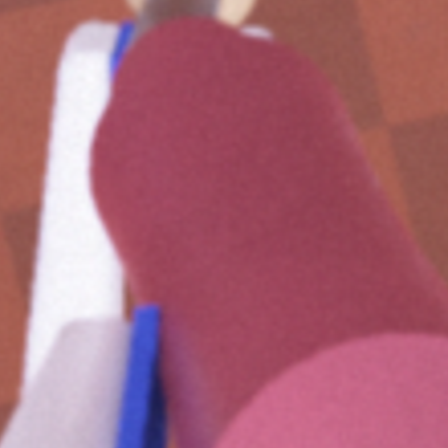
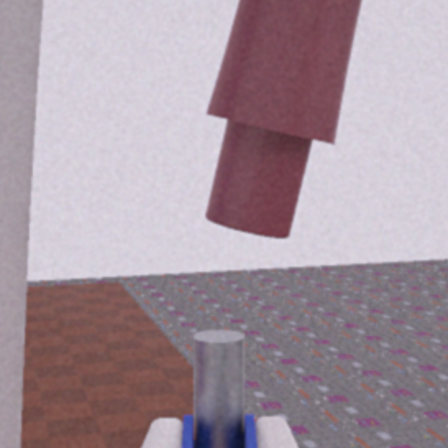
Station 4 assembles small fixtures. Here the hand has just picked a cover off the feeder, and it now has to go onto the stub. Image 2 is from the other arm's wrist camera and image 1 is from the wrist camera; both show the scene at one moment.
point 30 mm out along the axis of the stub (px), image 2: [218, 138]
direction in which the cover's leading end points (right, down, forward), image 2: [-0.23, 0.97, 0.12]
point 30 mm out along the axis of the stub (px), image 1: [116, 217]
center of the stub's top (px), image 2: [218, 336]
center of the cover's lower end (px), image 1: [190, 93]
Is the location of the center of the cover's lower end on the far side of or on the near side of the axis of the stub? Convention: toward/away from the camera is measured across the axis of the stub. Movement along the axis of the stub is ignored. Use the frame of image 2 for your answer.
far side
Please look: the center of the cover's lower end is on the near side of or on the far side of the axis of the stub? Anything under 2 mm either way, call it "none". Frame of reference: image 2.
far side
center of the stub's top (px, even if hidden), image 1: [154, 93]
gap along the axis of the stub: 16.0 mm
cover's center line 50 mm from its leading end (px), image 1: [314, 361]
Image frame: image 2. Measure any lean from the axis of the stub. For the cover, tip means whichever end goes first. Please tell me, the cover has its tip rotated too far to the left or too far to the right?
Too far to the left.
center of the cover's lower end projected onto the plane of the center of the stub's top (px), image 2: [246, 327]
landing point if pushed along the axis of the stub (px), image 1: [205, 37]
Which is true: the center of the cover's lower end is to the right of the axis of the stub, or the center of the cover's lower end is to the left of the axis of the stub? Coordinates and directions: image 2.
right
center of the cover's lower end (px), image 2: [246, 227]
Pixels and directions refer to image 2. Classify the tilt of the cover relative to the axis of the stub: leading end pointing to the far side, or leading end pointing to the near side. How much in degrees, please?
0 deg
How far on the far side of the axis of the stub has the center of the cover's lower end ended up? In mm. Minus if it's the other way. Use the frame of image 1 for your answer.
-6.4
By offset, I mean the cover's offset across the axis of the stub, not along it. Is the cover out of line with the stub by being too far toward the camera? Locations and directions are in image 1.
Yes
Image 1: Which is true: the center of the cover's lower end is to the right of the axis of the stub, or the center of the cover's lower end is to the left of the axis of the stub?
right
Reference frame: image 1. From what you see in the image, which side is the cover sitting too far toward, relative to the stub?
The right
